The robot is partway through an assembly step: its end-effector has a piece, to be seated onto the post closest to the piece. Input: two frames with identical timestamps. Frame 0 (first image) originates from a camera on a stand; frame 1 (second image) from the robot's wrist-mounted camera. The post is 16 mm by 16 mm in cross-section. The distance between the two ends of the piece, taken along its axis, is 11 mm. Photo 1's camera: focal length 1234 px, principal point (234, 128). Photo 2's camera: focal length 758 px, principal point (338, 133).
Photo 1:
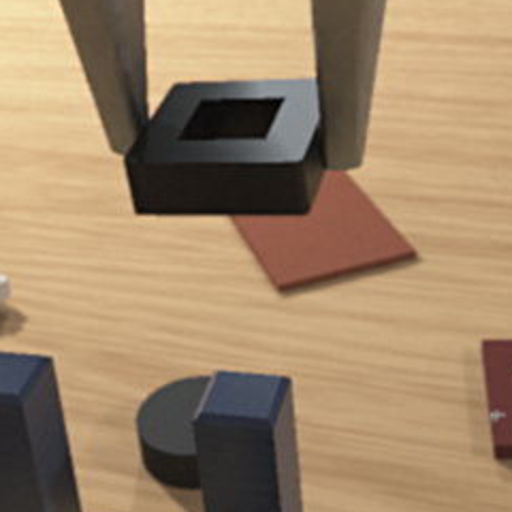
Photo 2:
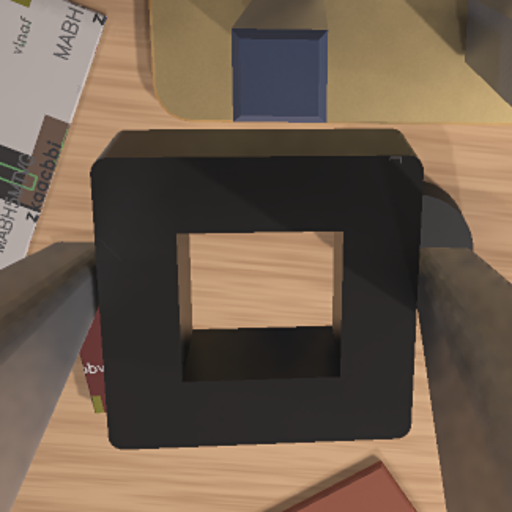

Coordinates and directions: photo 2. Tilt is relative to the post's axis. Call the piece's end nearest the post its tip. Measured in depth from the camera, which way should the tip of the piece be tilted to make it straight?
Toward the camera
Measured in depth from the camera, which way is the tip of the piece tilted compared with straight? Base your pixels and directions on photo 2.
Away from the camera
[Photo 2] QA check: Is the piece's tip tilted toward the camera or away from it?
The tip is tilted 2° away from the camera.
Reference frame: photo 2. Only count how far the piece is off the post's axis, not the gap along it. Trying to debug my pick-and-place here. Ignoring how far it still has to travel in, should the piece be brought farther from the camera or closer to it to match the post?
Closer
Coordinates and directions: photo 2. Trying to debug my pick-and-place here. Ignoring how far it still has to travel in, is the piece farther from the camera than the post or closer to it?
Farther
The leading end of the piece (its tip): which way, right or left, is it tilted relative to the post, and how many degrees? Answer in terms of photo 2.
Left, 3°
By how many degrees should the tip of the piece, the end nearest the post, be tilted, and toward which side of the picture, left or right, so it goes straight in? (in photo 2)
3° to the right
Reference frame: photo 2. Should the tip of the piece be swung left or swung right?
It should be swung right.
